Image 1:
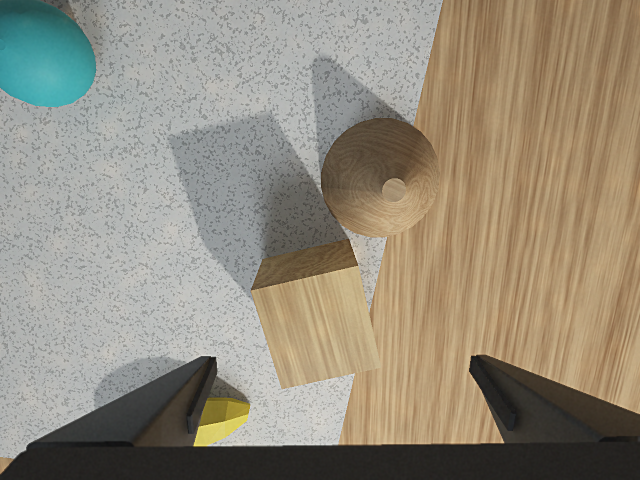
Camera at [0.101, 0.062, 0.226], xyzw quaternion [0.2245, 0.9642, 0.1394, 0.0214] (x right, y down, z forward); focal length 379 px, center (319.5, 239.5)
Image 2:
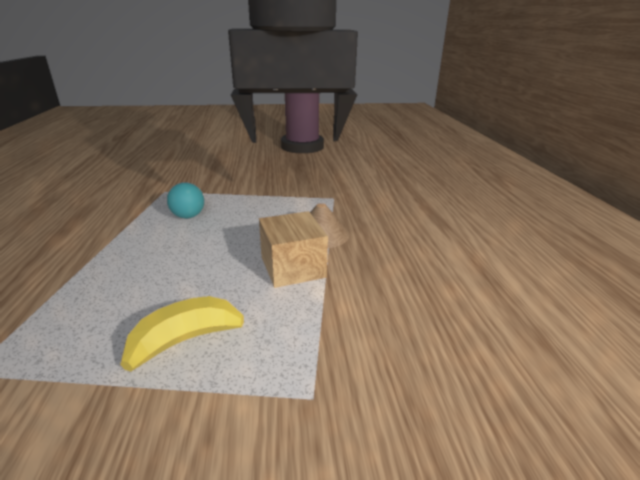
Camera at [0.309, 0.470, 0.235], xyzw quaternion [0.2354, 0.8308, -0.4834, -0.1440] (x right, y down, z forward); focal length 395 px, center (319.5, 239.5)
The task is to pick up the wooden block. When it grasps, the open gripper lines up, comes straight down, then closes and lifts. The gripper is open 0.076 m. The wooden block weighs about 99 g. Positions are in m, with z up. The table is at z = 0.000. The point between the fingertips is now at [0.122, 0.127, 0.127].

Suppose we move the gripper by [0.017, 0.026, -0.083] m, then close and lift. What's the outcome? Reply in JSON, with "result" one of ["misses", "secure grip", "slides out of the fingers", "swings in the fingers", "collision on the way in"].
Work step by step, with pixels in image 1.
Open fingertips: [251, 322] and [393, 322]
Their height above the table: 0.044 m
Way in: clear.
The fingers overlap it by 0.005 m from their tips.
Width at the pads: 0.058 m
Once gripped, the pads press on it about 15° from head-on.
Weight: about 99 g
Center of mass: [317, 309], 0.002 m horizontally from the middle of where it's gripped
The pads can hold that.
Answer: {"result": "secure grip"}

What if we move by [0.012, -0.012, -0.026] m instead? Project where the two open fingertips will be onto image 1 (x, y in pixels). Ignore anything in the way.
[188, 308] and [399, 307]

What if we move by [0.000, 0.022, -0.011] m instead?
[257, 395] and [478, 393]
